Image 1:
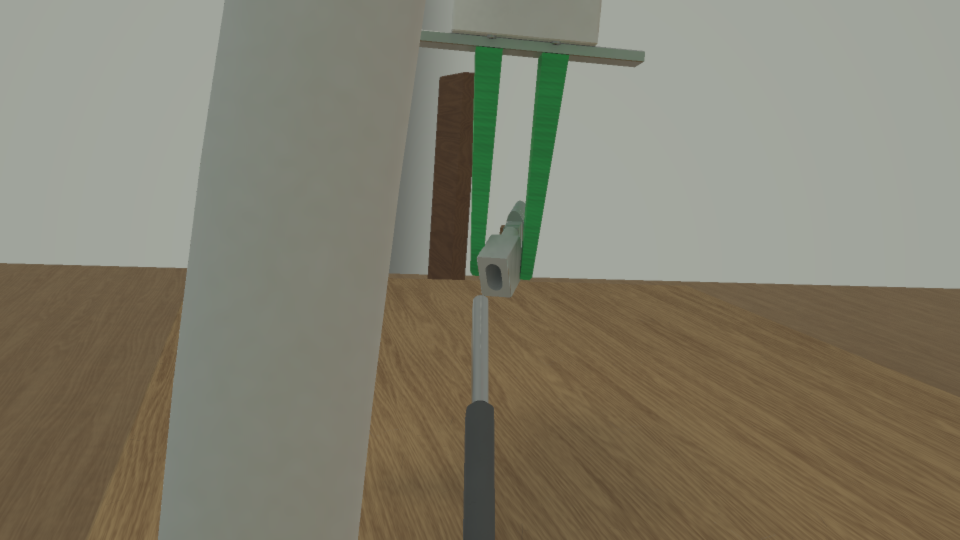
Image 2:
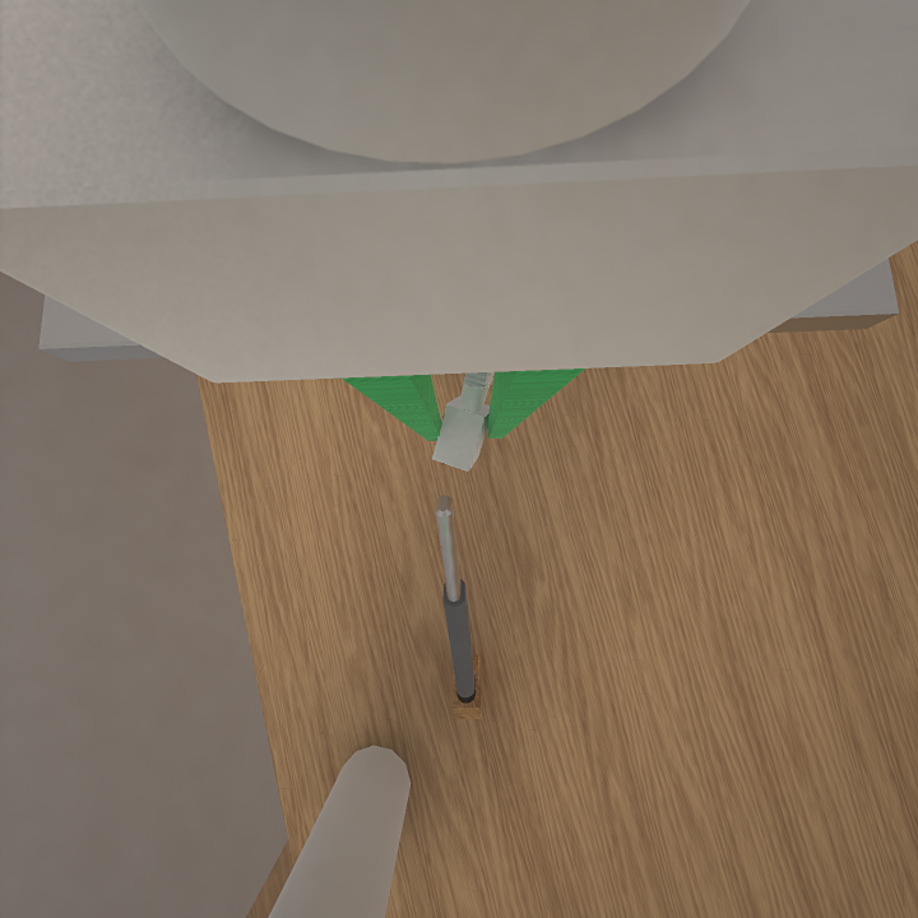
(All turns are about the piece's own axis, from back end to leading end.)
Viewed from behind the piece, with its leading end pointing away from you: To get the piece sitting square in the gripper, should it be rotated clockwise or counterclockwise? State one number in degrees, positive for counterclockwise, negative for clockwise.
13

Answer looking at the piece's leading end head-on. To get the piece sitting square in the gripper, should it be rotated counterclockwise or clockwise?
Clockwise

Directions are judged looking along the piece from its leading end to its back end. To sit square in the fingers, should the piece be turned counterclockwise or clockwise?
Clockwise

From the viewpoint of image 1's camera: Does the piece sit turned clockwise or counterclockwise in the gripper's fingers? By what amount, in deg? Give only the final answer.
13° counterclockwise
